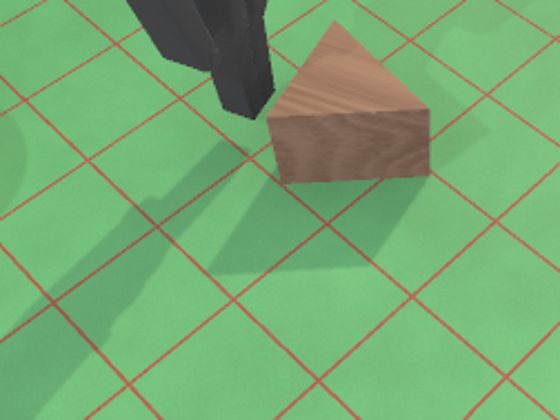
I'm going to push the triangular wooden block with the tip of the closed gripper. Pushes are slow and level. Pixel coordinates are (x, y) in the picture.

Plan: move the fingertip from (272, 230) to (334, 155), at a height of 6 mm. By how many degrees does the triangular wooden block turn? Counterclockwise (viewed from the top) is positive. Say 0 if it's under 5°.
-28
